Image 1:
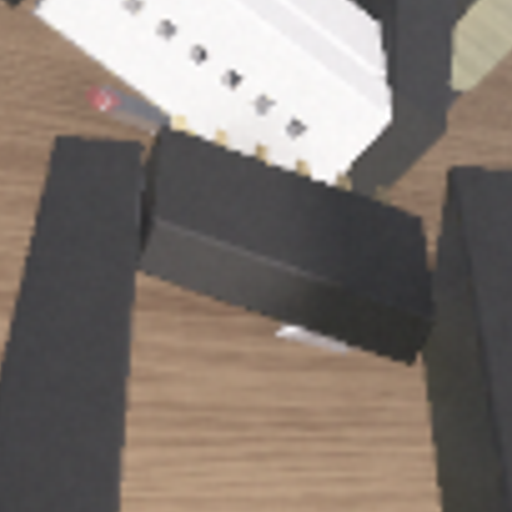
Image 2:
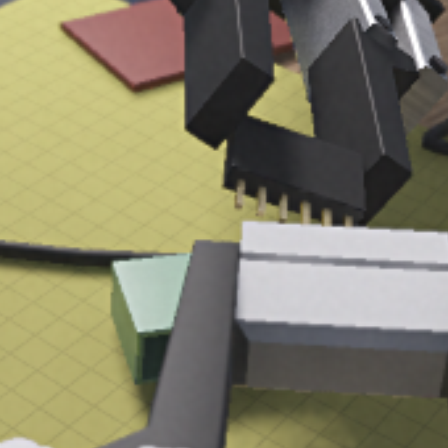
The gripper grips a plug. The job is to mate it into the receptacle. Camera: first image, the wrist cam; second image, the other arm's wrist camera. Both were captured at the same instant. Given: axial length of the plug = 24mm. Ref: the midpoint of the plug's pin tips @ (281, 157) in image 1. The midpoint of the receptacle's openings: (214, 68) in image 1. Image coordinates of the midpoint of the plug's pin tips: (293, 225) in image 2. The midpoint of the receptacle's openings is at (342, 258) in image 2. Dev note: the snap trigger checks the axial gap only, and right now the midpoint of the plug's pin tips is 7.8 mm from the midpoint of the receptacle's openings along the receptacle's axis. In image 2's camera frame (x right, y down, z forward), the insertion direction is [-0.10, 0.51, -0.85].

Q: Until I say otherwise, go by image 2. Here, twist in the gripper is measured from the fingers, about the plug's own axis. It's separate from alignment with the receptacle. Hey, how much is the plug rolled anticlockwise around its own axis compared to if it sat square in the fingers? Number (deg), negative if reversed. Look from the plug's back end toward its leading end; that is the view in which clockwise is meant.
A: -16.3
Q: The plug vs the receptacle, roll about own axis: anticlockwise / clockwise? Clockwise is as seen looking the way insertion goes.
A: Anticlockwise
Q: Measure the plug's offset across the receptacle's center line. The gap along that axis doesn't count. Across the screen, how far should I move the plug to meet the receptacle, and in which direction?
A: 7.1 mm to the right
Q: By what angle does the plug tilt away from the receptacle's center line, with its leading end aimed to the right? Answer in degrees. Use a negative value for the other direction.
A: 0.0
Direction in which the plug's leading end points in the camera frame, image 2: [-0.10, 0.51, -0.85]
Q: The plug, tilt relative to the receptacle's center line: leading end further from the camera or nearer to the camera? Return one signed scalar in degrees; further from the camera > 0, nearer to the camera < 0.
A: 0.0
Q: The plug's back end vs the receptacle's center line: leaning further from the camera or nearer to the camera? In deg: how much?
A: 0.0°
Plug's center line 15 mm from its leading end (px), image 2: (294, 170)
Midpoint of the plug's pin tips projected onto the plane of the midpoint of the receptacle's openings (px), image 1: (279, 118)
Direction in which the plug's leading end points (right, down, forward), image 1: [0.13, -0.31, 0.94]
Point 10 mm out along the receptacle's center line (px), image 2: (341, 219)
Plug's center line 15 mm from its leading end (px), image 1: (283, 241)
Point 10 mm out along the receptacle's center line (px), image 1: (212, 117)
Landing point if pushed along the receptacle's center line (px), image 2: (293, 256)
